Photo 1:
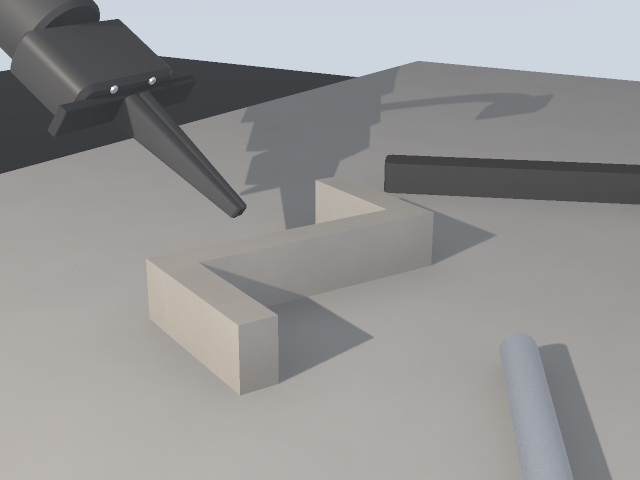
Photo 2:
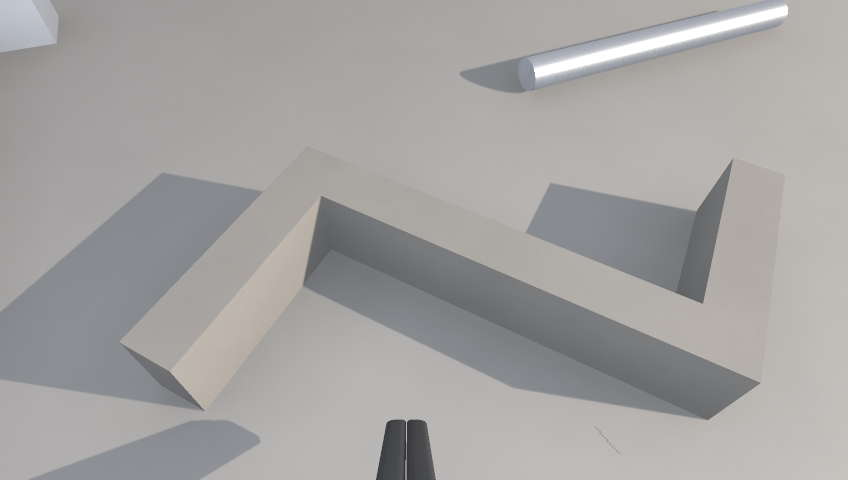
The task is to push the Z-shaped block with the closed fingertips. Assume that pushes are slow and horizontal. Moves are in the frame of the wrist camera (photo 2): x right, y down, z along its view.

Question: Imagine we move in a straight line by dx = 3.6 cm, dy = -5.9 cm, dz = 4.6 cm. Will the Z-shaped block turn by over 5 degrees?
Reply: No.

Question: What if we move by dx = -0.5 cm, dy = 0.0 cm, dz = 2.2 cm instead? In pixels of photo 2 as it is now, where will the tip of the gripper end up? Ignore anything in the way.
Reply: [391, 402]
